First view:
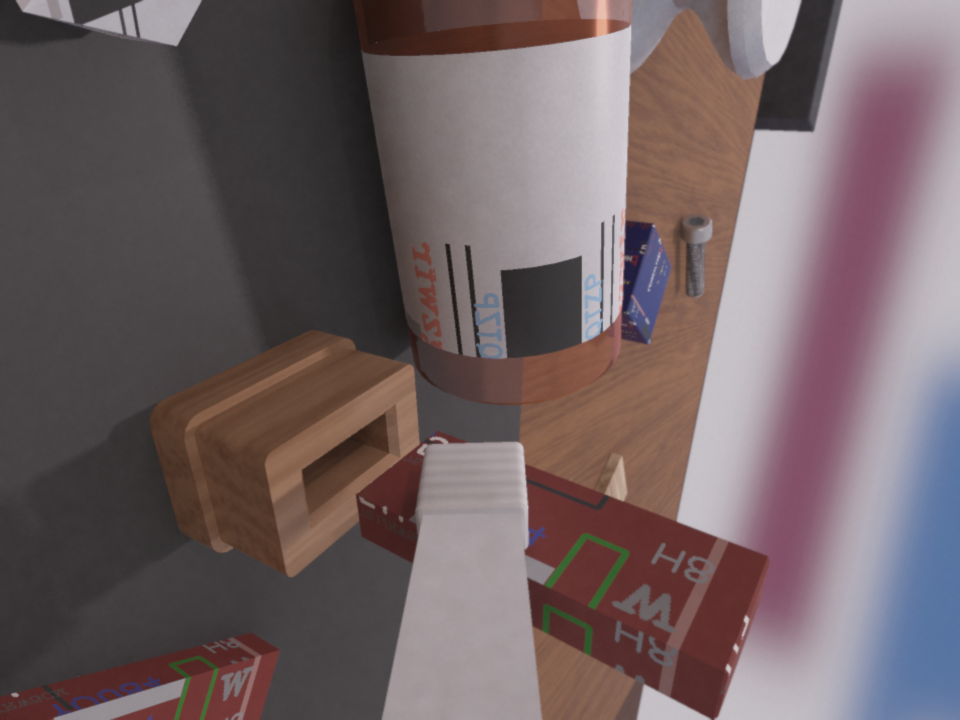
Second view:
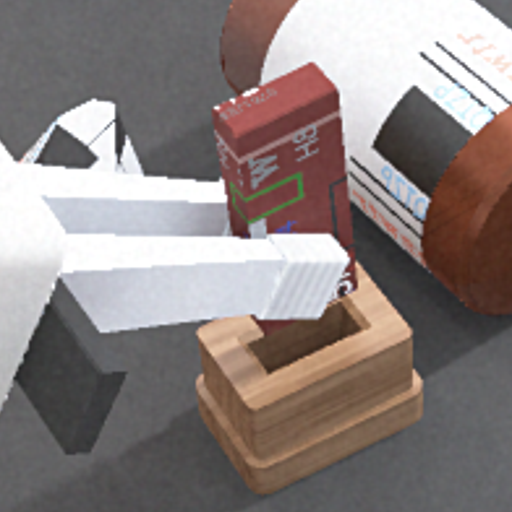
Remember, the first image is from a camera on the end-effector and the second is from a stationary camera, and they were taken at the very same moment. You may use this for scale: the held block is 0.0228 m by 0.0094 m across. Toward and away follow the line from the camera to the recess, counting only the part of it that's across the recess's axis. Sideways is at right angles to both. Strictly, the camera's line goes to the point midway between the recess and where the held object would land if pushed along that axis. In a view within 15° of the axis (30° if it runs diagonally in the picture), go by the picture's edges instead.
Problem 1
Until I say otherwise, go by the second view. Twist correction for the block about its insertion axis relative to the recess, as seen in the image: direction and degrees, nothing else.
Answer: clockwise 1.7°

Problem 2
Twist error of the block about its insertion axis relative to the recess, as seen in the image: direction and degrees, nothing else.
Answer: counterclockwise 1.7°

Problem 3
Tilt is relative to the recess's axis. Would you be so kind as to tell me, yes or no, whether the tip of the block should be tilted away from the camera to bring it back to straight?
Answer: No

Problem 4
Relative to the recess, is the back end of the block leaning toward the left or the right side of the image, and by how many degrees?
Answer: Toward the left side, 1.6 degrees

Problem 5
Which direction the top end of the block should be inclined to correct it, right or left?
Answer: It should be inclined to the right.
